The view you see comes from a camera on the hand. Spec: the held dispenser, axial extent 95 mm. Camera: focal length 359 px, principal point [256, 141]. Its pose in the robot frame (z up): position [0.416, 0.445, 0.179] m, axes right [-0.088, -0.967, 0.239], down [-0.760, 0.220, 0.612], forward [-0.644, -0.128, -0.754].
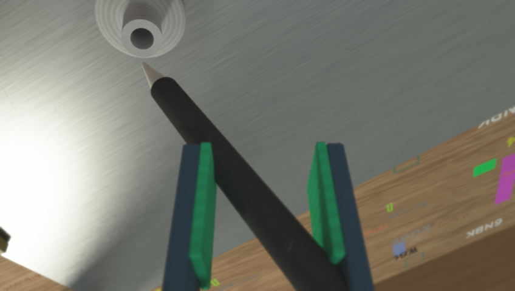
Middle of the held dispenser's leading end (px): [143, 63]
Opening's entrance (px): [142, 38]
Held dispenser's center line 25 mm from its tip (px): [177, 105]
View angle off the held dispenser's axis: 31°
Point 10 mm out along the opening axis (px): [142, 52]
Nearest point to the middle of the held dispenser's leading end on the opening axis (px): [142, 55]
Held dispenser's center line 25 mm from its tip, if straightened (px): [143, 109]
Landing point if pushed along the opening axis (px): [143, 47]
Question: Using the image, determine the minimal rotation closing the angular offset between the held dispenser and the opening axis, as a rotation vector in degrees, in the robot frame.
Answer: [-19, 4, 0]
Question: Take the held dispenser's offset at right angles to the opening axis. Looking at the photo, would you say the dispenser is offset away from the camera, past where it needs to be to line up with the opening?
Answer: Yes
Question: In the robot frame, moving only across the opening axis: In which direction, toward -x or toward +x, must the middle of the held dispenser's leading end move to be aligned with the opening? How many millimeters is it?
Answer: +x, 2.8 mm
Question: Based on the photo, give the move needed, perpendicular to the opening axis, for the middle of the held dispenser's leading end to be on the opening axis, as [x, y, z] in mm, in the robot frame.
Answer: [2.8, -0.4, 0.0]
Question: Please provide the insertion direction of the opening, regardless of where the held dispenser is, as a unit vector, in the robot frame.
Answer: [0.00, 0.00, -1.00]
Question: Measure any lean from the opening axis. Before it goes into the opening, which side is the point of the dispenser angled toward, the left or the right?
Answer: It's angled toward the left.
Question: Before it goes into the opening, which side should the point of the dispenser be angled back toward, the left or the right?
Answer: It should be angled back toward the right.
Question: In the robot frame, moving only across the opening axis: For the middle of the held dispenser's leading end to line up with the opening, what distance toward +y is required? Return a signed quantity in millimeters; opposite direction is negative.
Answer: -0.4
